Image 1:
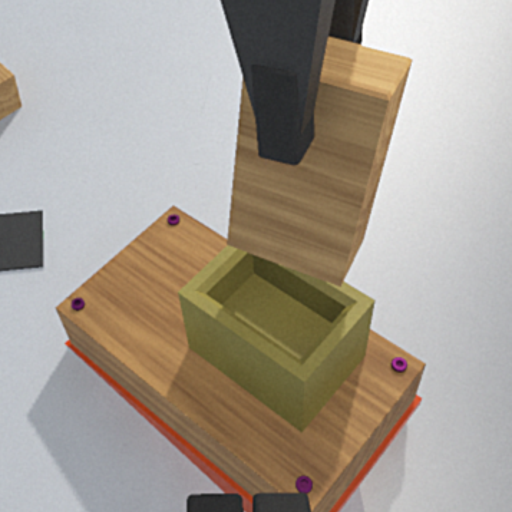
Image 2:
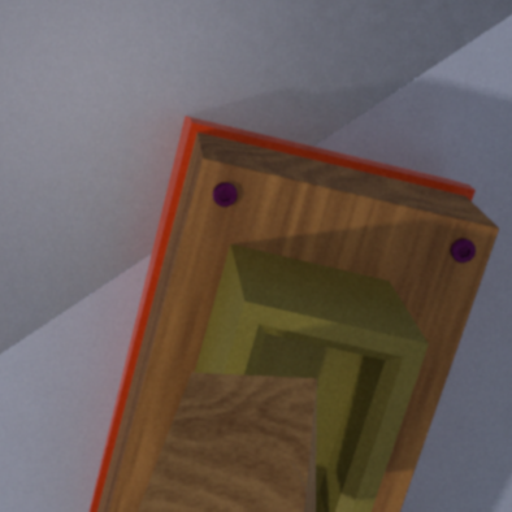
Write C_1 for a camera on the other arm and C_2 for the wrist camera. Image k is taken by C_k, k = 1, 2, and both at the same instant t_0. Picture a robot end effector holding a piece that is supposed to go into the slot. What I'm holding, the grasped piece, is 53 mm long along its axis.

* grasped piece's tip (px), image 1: [295, 245]
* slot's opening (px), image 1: [274, 296]
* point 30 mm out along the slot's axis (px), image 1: [273, 223]
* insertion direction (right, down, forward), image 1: [0.10, 0.64, 0.76]
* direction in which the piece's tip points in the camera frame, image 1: [-0.03, 0.74, 0.67]
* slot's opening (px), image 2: [300, 438]
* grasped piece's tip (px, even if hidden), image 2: [254, 466]
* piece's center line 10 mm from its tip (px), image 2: [248, 497]
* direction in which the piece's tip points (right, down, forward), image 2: [0.20, -0.22, 0.95]
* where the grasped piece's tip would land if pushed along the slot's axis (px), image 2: [246, 428]
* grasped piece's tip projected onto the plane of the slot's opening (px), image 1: [294, 273]

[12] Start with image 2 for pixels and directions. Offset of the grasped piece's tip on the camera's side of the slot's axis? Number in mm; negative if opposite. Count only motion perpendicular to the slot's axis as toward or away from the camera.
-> +4.0

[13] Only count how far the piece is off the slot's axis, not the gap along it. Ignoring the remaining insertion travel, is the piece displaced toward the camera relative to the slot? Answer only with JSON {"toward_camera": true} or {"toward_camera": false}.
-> {"toward_camera": true}

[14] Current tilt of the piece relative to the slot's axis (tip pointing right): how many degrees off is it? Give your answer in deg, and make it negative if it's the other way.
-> +10

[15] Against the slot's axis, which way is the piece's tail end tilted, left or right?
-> left

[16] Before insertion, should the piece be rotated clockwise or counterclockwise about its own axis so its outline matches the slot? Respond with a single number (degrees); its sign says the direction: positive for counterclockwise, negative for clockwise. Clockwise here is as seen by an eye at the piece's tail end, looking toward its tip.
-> -15

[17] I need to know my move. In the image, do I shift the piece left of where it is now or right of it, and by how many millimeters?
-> Right of it, 8.2 mm

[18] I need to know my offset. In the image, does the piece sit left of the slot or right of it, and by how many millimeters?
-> Left of it, 8.2 mm

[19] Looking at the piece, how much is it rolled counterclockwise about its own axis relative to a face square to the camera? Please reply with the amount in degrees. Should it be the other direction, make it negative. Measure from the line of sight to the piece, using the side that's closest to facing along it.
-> +10

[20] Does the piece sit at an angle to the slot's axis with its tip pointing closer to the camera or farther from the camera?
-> farther

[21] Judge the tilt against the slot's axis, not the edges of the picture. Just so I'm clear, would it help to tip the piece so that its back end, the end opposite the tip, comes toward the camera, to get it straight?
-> No

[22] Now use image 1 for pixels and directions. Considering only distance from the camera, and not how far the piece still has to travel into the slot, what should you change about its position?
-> Move it closer to the camera

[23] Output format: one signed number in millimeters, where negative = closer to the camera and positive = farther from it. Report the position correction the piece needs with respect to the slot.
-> -7.4
